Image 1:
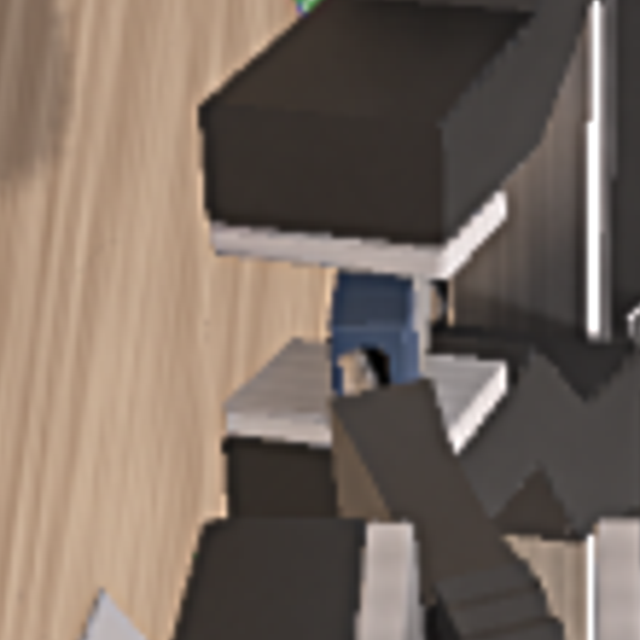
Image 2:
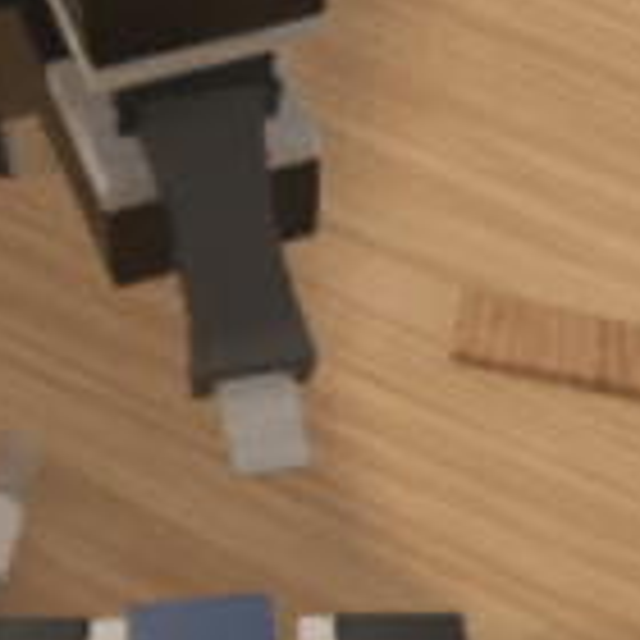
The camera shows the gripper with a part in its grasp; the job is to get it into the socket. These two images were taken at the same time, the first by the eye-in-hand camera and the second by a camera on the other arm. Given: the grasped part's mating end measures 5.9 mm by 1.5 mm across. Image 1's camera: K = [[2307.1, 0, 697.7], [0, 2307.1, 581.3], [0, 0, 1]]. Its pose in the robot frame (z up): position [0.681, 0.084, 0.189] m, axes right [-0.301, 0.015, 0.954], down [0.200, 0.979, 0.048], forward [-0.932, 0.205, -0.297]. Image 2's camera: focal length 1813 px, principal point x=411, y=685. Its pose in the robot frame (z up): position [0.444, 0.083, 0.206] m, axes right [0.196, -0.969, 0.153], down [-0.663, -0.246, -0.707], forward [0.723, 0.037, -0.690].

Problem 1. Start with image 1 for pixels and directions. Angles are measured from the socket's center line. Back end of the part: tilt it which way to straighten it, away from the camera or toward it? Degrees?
Toward the camera, 2°
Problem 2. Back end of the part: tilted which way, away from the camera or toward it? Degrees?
Away from the camera, 2°
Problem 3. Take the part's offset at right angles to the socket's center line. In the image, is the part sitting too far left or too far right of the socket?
Left
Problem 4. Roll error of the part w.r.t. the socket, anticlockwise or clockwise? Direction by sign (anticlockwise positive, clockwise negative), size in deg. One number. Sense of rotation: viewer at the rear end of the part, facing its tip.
1
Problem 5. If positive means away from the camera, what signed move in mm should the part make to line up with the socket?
+6.3 mm
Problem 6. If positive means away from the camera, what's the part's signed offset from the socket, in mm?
-6.3 mm
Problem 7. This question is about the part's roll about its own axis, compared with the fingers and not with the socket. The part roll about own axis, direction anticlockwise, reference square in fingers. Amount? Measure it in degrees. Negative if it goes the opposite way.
0
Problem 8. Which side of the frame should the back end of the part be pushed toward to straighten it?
Left
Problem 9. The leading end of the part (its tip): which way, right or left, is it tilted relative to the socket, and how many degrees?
Left, 19°
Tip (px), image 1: x=355, y=388
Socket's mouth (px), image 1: x=372, y=390
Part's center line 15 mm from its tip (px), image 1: x=421, y=523
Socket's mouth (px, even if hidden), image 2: x=199, y=614
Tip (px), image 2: x=271, y=472
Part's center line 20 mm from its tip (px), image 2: x=219, y=213
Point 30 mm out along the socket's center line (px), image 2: x=161, y=272
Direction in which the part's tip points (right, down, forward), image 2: [0.20, 0.97, -0.10]
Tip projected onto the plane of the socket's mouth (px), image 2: x=289, y=604
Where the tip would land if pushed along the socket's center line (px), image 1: x=366, y=308
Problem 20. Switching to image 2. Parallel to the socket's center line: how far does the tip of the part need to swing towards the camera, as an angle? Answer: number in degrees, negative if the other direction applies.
19
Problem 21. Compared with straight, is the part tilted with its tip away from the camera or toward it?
It's tilted with its tip away from the camera.
